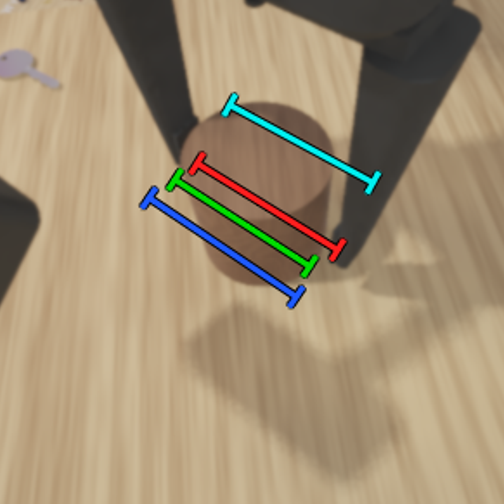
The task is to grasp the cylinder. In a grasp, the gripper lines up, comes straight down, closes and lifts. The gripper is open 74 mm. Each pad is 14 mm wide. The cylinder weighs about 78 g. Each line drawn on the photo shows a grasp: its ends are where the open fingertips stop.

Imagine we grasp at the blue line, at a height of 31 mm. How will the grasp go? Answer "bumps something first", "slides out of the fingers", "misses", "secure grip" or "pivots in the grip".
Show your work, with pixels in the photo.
Open fingertips: (149, 197) and (296, 296)
Way in: clear.
The fingers overlap it by 22 mm from their tips.
They meet a corner or a slope.
That's too steep for friction to hold.
Answer: slides out of the fingers
